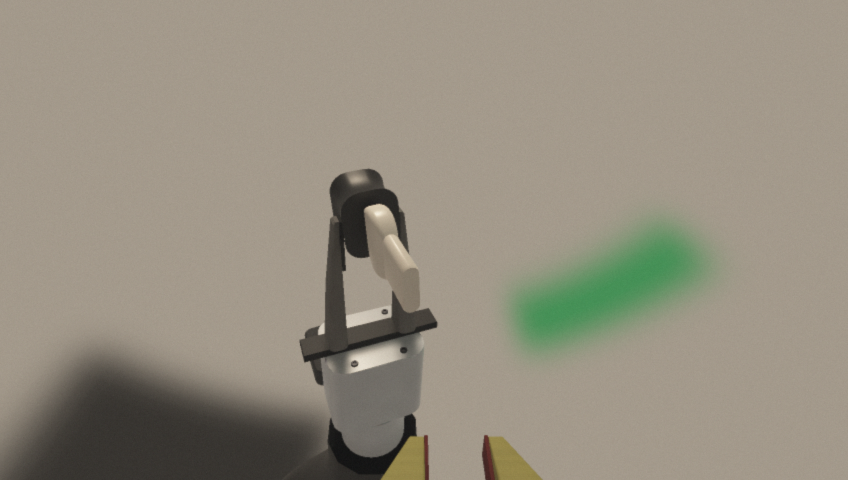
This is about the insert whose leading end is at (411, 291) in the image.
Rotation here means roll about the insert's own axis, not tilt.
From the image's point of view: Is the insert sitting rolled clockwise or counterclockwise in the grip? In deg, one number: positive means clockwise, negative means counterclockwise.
-4
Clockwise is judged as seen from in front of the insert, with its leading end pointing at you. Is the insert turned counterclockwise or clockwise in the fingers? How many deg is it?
counterclockwise, 4°
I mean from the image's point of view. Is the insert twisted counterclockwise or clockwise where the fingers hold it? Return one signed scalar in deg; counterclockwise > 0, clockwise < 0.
4
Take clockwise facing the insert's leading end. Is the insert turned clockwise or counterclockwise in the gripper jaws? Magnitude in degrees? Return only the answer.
counterclockwise, 4°
